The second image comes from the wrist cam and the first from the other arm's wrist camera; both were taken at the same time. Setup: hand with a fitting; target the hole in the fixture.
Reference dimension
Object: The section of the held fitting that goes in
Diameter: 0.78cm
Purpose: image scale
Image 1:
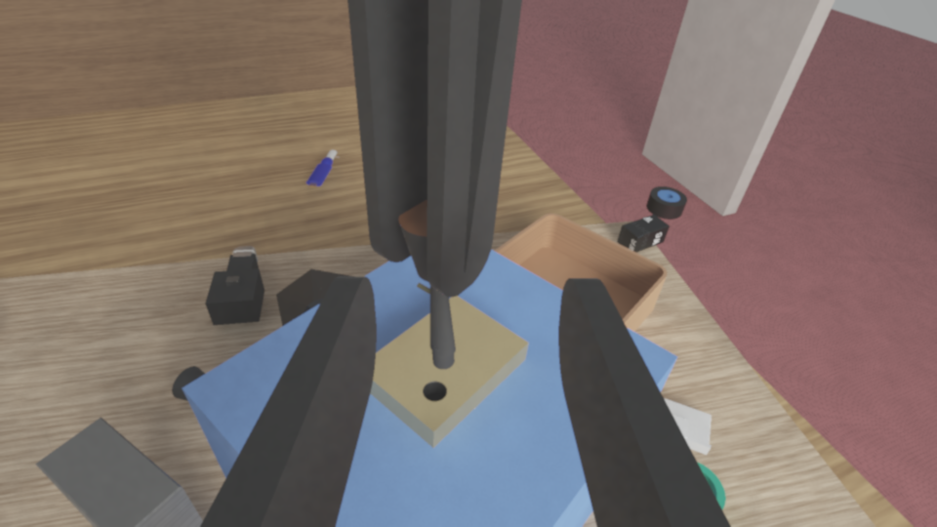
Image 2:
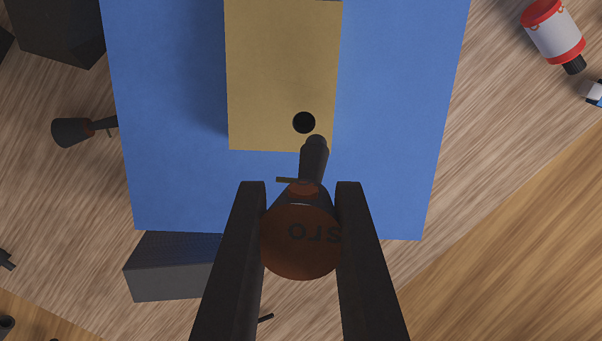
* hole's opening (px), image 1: (434, 391)
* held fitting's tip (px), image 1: (443, 361)
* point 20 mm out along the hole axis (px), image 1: (435, 357)
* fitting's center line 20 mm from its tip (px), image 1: (441, 320)
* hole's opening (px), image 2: (303, 122)
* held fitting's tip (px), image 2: (316, 144)
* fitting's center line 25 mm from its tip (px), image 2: (310, 174)
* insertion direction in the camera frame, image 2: [0.00, -0.43, 0.90]
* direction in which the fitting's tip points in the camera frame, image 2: [0.10, -0.42, 0.90]
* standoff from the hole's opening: 22 mm
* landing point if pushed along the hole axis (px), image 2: (314, 124)
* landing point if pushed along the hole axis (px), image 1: (442, 398)
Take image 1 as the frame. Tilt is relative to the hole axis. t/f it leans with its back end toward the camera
false
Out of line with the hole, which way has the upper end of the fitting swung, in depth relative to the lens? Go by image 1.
Away from the lens
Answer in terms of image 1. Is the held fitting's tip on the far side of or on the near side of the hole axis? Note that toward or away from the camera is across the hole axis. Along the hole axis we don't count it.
near side
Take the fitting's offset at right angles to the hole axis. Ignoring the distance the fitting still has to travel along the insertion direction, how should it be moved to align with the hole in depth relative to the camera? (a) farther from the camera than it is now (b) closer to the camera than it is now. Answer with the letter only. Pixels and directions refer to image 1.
a
